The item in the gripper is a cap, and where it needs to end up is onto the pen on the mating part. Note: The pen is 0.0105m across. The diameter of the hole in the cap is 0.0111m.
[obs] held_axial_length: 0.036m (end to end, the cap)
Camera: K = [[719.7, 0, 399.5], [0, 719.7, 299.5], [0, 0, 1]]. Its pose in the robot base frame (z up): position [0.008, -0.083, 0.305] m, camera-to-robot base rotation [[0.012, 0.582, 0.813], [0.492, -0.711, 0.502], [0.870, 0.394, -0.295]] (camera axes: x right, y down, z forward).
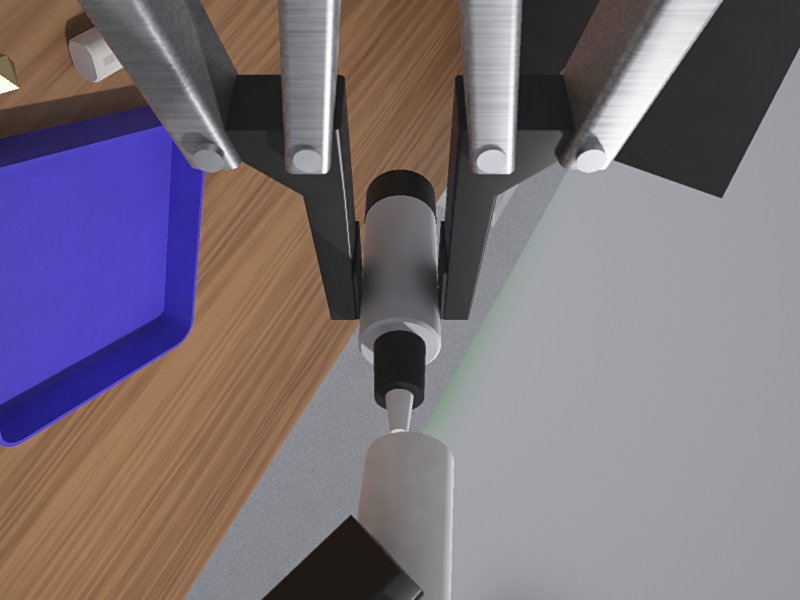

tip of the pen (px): [399, 433]
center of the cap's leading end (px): [409, 459]
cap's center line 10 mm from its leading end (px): [405, 511]
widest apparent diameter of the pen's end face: 17 px
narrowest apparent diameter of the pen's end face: 10 px
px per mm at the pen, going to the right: 5.6
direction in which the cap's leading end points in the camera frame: [0.08, -0.63, 0.77]
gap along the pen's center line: 9 mm
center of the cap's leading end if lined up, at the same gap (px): [398, 477]
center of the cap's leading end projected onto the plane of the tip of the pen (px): [409, 414]
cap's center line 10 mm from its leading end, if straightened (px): [410, 515]
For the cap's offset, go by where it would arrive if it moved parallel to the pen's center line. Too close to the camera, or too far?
Too close.
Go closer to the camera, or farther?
Farther.
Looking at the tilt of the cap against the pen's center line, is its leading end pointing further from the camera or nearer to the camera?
further
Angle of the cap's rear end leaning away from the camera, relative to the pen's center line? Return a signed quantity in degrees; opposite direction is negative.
-7
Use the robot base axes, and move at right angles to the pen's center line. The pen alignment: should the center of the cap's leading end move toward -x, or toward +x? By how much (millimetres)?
6 mm +x
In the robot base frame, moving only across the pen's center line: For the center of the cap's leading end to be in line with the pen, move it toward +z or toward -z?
-z
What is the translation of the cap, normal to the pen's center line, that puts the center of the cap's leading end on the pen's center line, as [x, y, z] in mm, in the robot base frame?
[6.1, -1.7, -1.2]
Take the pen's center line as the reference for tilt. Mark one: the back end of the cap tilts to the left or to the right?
left
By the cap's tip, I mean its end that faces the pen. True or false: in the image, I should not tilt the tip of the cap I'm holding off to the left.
False
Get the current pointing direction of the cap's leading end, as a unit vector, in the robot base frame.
[0.26, 0.87, -0.41]
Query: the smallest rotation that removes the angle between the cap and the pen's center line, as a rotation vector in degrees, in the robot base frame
[-4, 4, 6]
